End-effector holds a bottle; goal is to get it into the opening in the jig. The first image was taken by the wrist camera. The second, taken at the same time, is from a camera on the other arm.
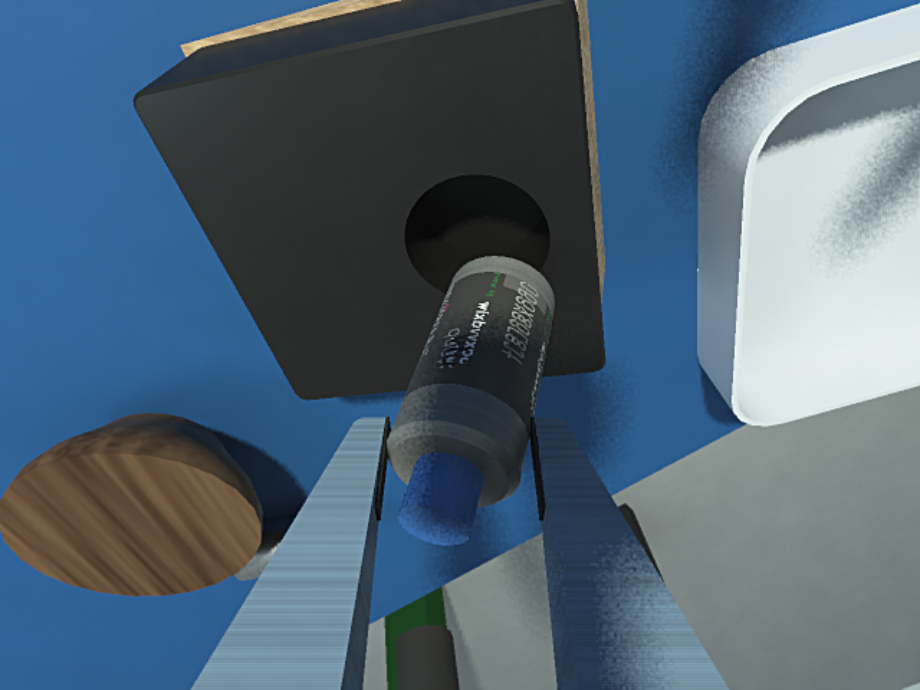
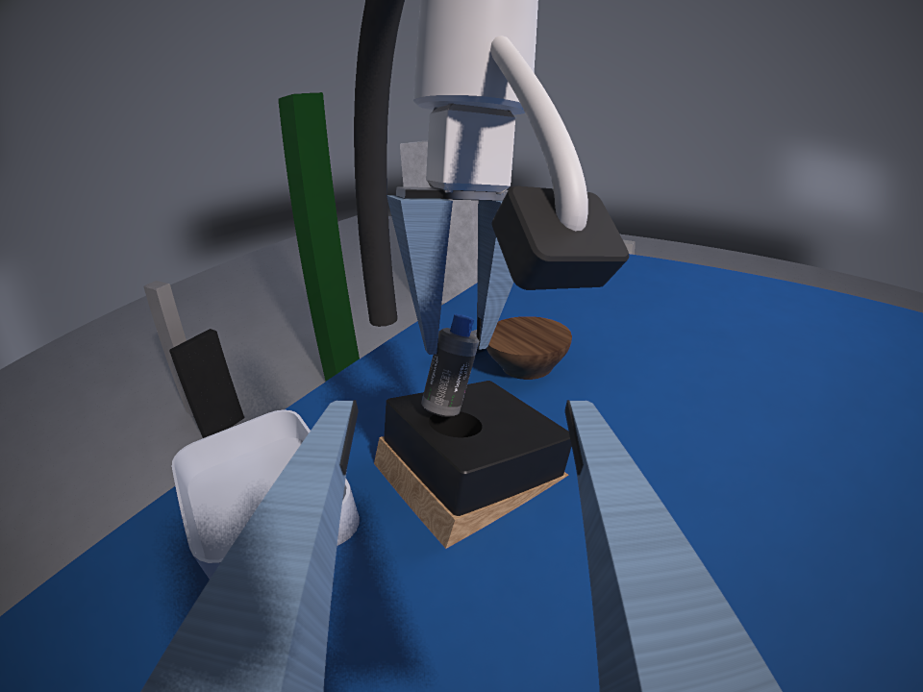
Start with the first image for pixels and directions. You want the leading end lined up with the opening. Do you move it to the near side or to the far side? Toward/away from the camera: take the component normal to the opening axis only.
Near side
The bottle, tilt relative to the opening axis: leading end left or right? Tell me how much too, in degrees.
Right, 9°
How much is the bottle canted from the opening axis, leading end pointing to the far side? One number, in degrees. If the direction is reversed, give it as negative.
-3
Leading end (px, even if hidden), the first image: (503, 295)
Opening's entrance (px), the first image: (476, 242)
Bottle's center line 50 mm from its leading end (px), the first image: (459, 441)
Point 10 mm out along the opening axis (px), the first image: (474, 263)
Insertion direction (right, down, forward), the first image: [0.08, -0.66, 0.75]
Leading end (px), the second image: (439, 409)
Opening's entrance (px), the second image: (455, 423)
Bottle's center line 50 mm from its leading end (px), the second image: (456, 344)
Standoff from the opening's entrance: 4.9 mm
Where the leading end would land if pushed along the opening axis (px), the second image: (439, 415)
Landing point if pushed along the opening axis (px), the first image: (503, 285)
